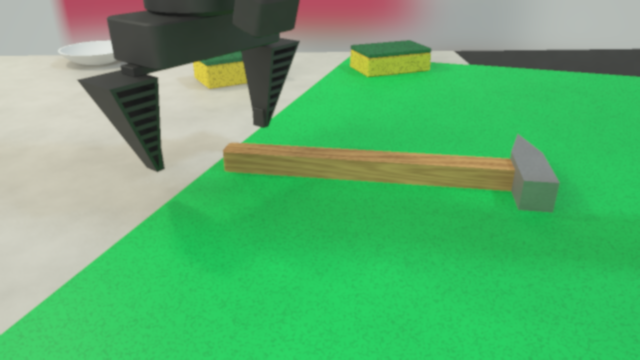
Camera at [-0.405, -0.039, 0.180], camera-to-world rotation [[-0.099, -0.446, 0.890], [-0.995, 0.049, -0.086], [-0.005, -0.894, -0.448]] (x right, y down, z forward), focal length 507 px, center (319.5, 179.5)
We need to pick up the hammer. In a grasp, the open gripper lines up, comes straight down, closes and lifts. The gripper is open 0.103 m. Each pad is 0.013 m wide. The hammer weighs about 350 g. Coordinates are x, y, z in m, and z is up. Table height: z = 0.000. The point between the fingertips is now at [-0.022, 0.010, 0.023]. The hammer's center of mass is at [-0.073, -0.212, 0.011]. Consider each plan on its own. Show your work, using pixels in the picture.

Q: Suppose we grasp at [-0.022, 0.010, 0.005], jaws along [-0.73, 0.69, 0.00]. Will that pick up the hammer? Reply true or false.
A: Open fingertips: [163, 188] and [259, 146]
Their height above the table: 0.005 m
Way in: clear.
The fingers overlap it by 0.012 m from their tips.
They meet a corner or a slope.
That's too steep for friction to hold.
Answer: false

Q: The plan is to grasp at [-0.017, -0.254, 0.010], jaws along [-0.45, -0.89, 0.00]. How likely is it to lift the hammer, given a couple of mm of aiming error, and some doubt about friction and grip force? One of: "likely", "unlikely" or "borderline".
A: Open fingertips: [462, 135] and [589, 151]
Their height above the table: 0.010 m
Way in: clear.
Between the pads: nothing. They close 0.006 m to the side of it.
Answer: unlikely
